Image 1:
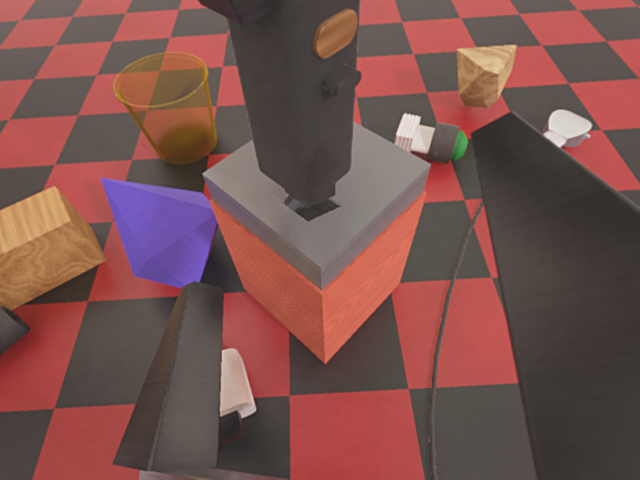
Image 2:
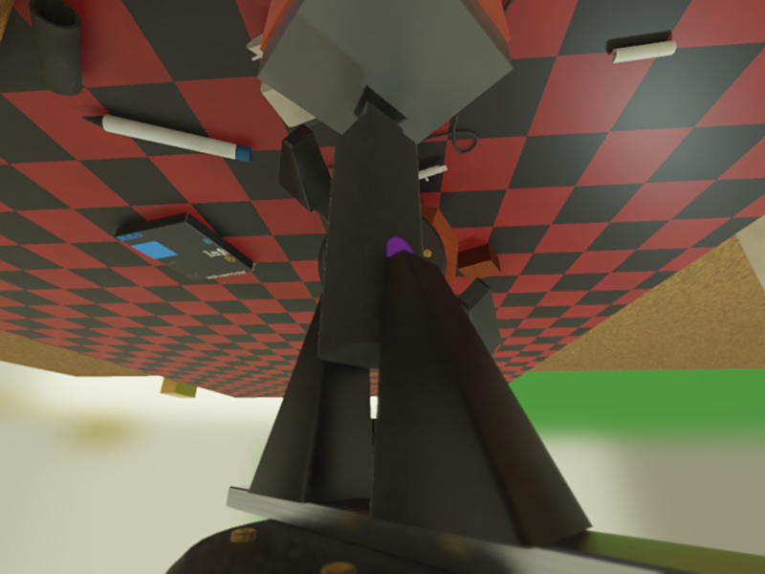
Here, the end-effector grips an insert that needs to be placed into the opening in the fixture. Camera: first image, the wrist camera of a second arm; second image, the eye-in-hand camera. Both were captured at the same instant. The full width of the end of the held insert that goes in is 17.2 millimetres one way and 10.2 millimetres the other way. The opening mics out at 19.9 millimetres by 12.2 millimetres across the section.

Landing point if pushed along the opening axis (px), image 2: (376, 113)
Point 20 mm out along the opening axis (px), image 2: (375, 154)
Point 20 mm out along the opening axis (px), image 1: (303, 158)
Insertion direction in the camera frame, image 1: [0.04, 0.56, 0.83]
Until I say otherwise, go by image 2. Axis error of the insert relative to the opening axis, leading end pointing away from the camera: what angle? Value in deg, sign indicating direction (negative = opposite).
0
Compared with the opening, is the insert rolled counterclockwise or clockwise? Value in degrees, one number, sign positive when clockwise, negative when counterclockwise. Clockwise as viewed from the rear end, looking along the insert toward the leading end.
0
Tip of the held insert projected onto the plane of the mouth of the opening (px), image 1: (307, 201)
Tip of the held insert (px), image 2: (376, 123)
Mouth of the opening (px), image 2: (376, 113)
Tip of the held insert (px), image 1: (306, 192)
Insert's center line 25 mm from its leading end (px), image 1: (301, 133)
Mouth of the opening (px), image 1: (307, 201)
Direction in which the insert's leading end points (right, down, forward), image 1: [0.04, 0.56, 0.83]
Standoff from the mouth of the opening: 4.8 mm
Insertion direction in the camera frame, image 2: [0.00, -0.90, 0.43]
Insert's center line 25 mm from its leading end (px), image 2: (375, 175)
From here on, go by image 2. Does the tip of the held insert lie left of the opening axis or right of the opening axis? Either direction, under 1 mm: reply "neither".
neither
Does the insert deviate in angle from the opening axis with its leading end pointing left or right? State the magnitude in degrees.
0°
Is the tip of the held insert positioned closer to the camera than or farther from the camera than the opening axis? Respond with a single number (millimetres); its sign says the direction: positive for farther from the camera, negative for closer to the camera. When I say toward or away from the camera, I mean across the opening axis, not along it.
0.0
